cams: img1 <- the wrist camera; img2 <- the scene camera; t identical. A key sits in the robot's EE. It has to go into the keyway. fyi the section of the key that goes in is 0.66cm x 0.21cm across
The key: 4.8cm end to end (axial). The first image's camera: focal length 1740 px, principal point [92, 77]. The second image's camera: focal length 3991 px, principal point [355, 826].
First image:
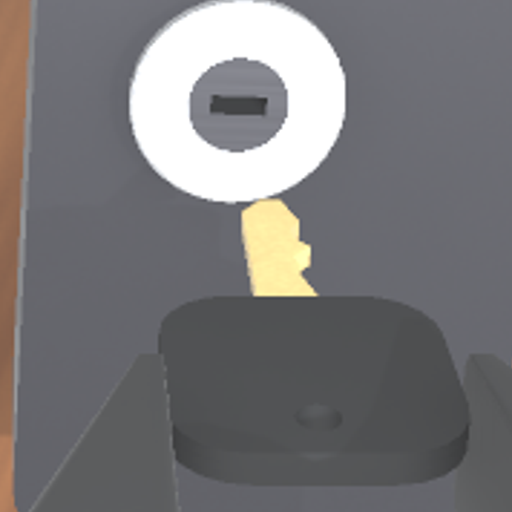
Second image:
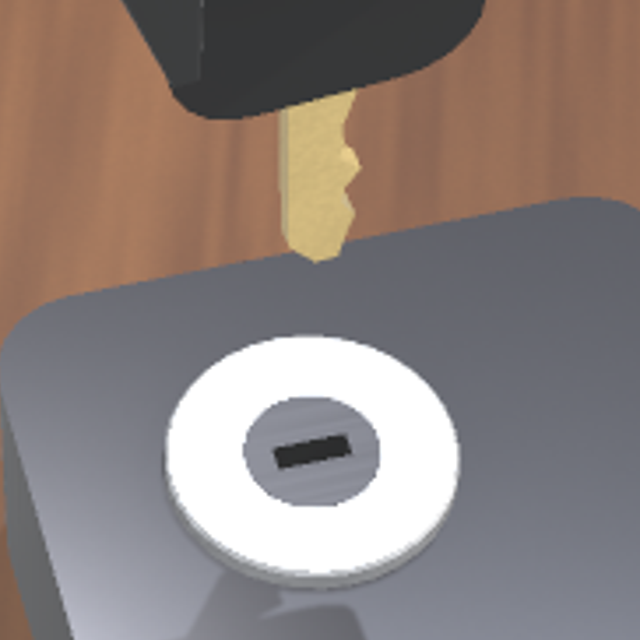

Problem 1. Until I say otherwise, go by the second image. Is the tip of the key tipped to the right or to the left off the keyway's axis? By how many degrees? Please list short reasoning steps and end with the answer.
Tip at [322, 249]
20 mm back along its center line: [322, 96]
If it were straight, that would be at [331, 91]
The difference has a component of 9.0 px to the left
At about 12.52 px/mm, that's 9.0 / 12.52 = 0.7 mm
Its back end leans asin(0.7 / 20) = 2° that way, so its tip points to the right
Answer: right, 2°
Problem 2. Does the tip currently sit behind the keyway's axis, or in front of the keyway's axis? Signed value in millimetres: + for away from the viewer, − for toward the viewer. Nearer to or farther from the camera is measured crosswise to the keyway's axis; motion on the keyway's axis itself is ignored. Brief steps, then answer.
The second image: tip at [322, 249], keyway at [312, 451]
The first image: tip at [270, 208], keyway at [238, 105]
Let g be the gap along the axis, d the offset away from the second image's camera, and s the offset to the right in the second image
s ≈ -0.1 mm
In the second image it looks 17.0 mm out along the axis: 0.59 g + 0.81 d = 17.0
In the first image it looks 11.6 mm out along the axis: 0.4 g - 0.7 d + 0.59 s = 11.6
Solving: g = 29.0 mm, d = -0.1 mm
Answer: -0.1
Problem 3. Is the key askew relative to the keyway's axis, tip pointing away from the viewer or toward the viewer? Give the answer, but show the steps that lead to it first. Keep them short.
If it were straight, the key would be seen about 39° from end-on
It's seen about 37° from end-on
Its back end leans 39 - 37 = 2° toward the viewer, so its tip points away from the viewer
Answer: away
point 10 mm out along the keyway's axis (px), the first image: [248, 137]
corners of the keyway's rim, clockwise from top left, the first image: [211, 95], [267, 97], [265, 115], [209, 113]
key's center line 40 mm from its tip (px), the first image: [314, 415]
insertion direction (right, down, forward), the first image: [-0.04, -0.36, 0.93]
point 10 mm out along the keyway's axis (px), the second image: [316, 385]
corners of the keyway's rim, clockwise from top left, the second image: [271, 448], [345, 433], [352, 454], [278, 470]
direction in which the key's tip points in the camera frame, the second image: [-0.01, 0.48, 0.88]
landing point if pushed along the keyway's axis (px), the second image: [310, 452]
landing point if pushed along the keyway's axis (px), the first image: [237, 105]
